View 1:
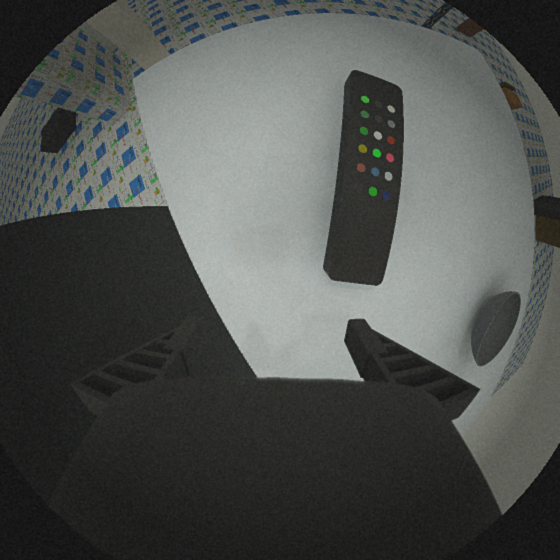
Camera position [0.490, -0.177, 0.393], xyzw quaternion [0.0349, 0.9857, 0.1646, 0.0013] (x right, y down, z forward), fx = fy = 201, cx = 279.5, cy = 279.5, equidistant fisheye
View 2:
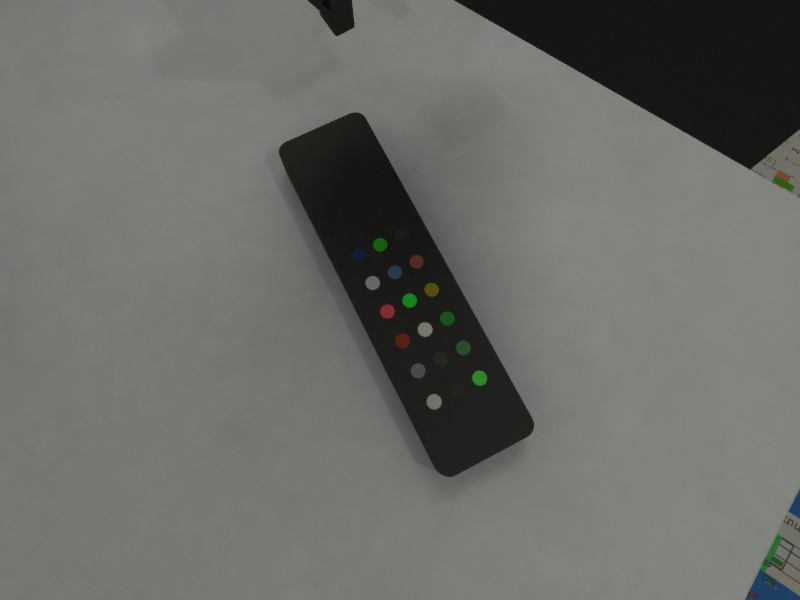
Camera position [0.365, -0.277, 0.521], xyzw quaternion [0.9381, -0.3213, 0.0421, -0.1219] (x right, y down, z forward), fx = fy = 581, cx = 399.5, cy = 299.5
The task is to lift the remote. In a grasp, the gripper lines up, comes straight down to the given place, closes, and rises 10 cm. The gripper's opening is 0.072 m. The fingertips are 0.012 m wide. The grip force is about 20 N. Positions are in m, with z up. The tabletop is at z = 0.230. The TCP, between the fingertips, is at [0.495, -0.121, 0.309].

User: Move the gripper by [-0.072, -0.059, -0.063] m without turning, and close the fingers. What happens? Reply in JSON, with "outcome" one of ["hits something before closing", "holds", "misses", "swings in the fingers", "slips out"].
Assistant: {"outcome": "holds"}
